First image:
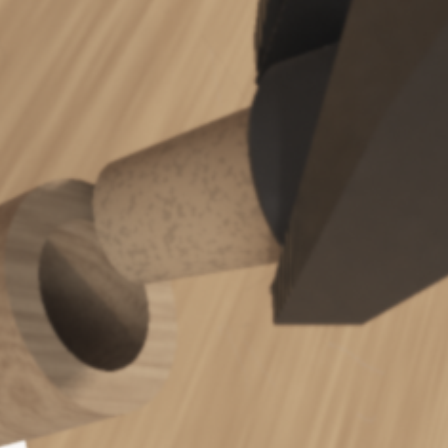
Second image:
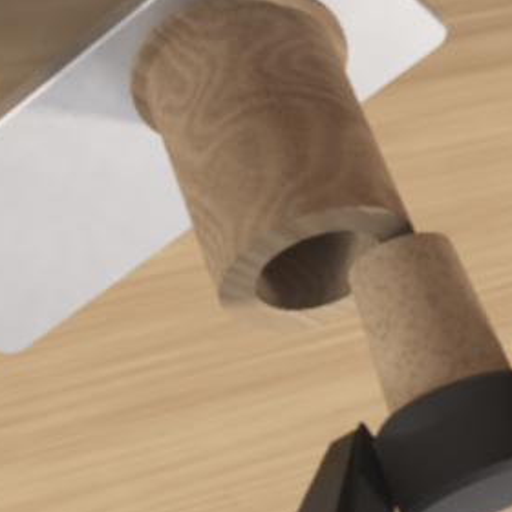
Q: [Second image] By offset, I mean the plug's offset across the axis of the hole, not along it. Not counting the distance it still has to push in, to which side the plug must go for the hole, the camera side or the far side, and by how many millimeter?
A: To the camera side, 2 mm.
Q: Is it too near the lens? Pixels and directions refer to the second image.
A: No
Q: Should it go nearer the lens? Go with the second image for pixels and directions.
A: Yes
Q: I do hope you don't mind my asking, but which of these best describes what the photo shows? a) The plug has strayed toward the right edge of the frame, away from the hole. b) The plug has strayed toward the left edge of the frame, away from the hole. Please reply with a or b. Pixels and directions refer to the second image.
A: a
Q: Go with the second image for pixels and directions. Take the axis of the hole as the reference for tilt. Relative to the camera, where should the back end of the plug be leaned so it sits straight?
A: Toward the camera
